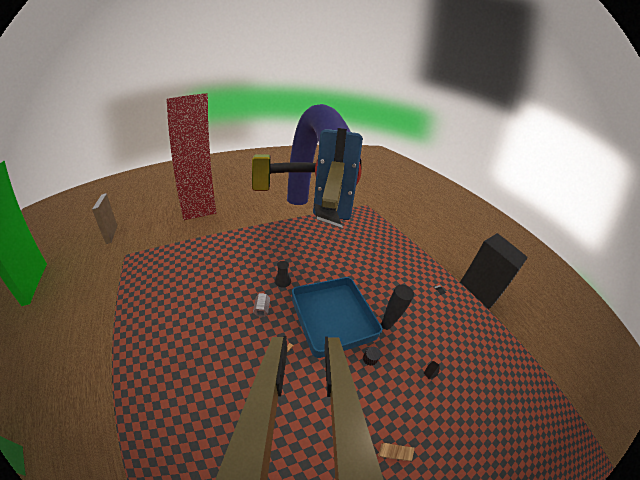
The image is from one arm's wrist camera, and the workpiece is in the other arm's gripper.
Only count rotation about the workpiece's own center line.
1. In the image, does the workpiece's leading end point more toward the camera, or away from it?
Toward
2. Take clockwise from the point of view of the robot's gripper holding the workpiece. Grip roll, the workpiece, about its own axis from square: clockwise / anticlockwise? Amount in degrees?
Anticlockwise, 17.8°
